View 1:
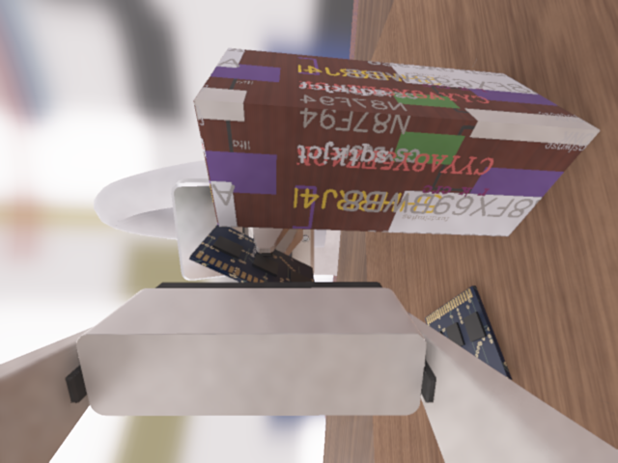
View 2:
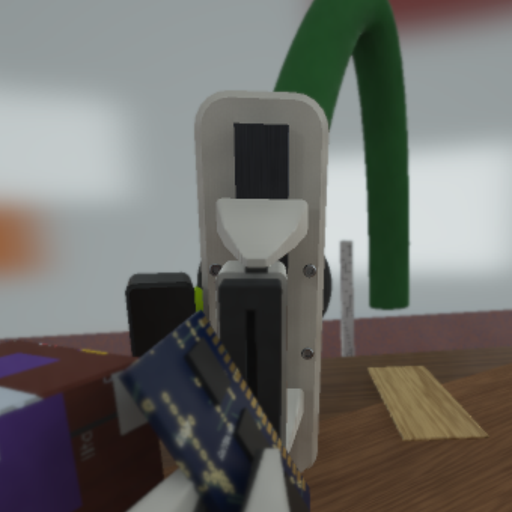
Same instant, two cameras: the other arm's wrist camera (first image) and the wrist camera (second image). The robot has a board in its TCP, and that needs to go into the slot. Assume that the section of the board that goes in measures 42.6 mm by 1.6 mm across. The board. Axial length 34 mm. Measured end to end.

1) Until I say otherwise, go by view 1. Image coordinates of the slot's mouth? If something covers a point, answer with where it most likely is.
[271, 305]

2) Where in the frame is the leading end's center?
[257, 288]

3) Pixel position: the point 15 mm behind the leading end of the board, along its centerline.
[262, 266]

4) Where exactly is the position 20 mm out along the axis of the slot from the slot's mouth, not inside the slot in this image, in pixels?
[279, 275]

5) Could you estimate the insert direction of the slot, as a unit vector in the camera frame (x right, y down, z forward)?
[0.00, 0.24, -0.97]

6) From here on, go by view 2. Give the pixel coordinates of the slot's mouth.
[252, 402]

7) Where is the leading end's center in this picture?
[255, 405]

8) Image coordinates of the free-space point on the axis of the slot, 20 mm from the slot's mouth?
[247, 452]

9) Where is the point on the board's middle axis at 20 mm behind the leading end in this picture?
[239, 460]

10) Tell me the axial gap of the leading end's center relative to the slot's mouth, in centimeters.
1.29

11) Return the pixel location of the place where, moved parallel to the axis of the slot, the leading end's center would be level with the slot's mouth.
[257, 378]

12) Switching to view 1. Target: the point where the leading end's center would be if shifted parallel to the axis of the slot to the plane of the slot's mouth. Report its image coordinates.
[248, 310]

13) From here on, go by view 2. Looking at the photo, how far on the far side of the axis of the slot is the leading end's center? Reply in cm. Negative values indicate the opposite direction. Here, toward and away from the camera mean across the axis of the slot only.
-0.60

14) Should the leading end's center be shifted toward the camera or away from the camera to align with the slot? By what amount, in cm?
0.60 cm away

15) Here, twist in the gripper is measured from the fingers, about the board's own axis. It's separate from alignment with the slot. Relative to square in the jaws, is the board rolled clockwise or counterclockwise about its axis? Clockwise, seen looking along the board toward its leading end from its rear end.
counterclockwise

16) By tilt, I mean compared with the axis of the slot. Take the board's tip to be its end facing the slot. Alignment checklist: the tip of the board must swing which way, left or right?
left

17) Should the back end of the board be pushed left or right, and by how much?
Right, 5°

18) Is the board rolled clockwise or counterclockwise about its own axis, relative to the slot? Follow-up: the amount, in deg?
29 degrees counterclockwise

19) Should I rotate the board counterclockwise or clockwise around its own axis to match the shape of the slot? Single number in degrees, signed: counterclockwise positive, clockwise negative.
-29

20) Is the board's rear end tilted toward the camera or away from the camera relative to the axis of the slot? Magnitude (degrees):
3 degrees toward

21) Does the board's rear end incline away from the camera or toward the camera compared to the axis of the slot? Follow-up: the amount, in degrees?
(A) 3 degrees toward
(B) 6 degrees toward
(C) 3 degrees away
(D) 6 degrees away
A
